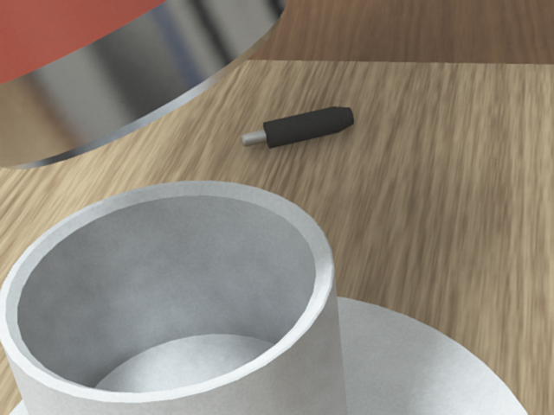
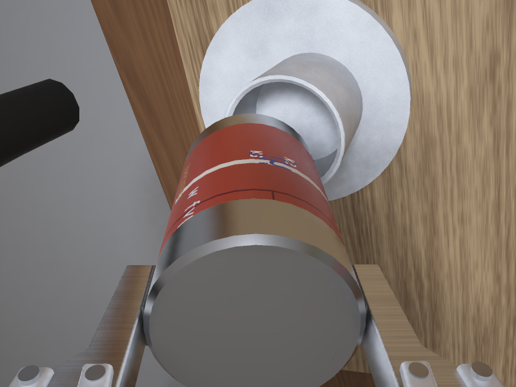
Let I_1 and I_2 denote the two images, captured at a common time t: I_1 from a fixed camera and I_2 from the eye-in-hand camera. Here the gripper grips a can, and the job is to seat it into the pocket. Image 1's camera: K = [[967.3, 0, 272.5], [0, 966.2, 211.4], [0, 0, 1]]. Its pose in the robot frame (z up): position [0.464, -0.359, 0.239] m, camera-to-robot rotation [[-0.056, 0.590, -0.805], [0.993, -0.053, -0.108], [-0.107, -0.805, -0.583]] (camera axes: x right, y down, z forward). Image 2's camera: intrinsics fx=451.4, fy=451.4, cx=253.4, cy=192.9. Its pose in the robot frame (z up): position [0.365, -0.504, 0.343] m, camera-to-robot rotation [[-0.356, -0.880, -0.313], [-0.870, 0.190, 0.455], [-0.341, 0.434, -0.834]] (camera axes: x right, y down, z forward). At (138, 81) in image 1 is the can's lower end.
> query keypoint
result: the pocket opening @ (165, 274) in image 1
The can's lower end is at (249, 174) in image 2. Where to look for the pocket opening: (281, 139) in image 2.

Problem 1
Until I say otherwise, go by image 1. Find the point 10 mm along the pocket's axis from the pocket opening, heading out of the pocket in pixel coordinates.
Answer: (156, 238)

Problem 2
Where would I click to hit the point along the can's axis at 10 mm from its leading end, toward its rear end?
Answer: (112, 34)

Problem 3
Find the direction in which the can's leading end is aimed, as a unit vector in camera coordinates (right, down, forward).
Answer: [0.43, 0.81, 0.40]

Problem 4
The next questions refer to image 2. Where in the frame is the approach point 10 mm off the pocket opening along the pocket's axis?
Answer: (275, 145)

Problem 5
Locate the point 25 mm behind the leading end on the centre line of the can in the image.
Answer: (250, 198)

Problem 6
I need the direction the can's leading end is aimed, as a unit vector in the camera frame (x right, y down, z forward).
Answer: [-0.02, -0.46, 0.89]

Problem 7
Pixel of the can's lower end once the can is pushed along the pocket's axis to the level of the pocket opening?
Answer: (277, 142)

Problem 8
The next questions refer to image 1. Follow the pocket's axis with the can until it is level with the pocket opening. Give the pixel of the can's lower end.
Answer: (178, 270)

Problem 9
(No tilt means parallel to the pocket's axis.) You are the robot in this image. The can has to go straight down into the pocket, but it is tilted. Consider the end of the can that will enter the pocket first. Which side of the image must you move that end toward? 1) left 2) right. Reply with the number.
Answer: 1

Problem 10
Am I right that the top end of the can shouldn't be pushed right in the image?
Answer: No

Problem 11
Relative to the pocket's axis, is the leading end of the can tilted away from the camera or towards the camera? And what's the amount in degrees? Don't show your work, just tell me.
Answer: 13 degrees towards

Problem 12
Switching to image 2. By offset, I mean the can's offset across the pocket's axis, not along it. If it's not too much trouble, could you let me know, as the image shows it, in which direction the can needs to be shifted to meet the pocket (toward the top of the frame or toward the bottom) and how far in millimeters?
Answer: Toward the top of the frame, 2.3 mm
